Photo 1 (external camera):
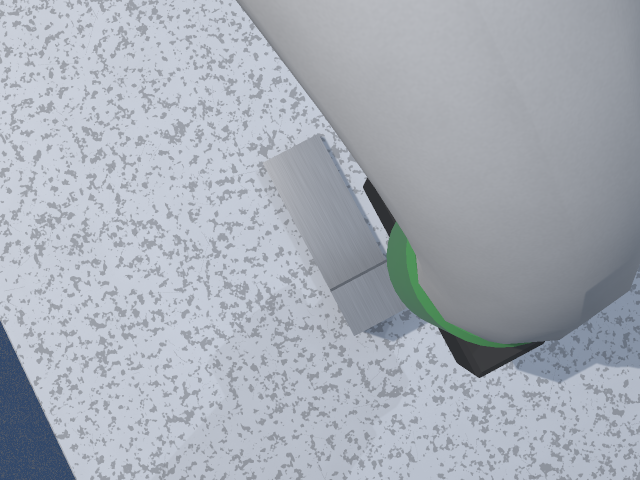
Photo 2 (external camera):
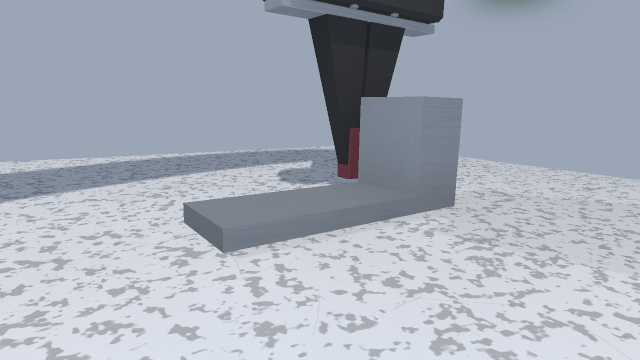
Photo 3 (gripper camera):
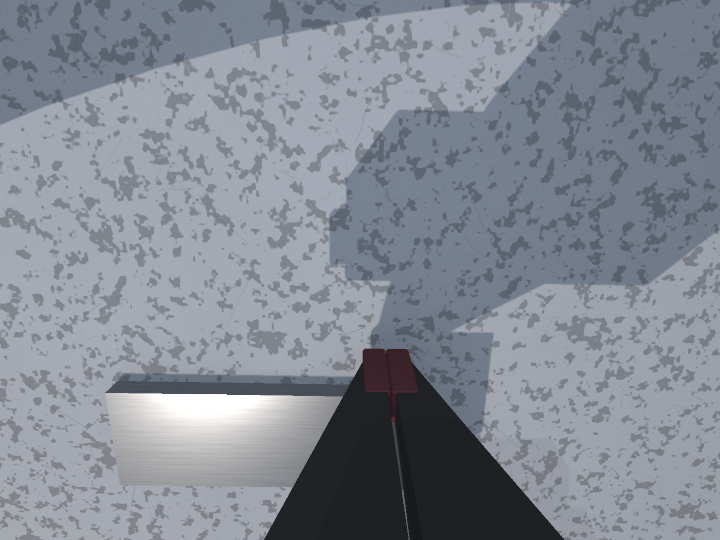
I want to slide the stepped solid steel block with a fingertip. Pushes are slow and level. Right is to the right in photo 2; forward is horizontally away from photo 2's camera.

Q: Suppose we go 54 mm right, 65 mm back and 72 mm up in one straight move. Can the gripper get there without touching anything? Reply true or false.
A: false
